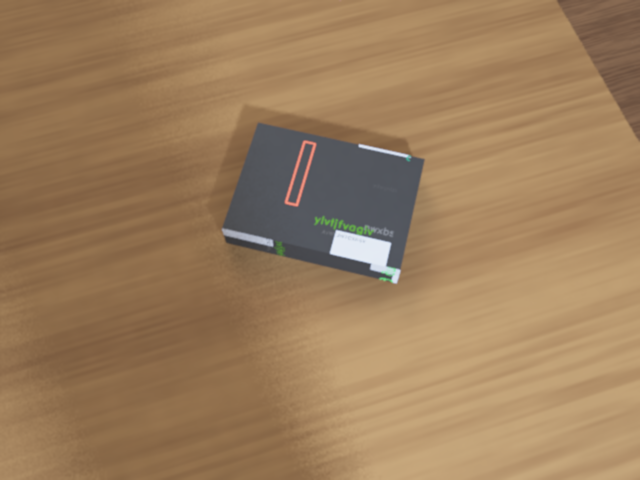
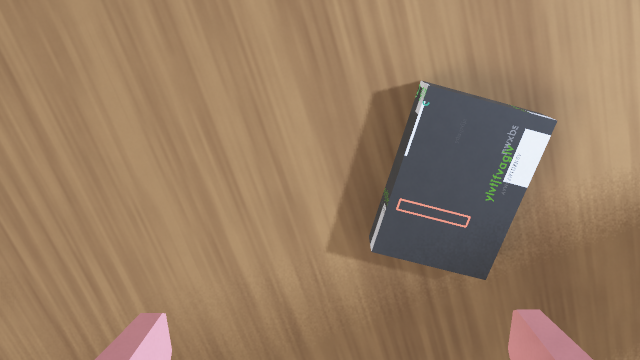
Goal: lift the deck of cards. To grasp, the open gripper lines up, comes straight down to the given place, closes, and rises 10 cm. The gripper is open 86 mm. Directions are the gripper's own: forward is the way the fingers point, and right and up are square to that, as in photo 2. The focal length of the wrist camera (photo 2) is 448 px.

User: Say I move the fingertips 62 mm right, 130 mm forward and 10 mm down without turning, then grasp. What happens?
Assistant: It's held firmly, and lifts cleanly.

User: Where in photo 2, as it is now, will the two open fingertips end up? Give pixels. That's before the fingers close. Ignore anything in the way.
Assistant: (370, 187) and (535, 184)

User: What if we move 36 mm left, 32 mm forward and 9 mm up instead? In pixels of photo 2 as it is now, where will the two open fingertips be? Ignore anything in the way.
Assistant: (86, 242) and (357, 238)

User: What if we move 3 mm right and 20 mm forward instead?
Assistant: (203, 287) and (496, 284)
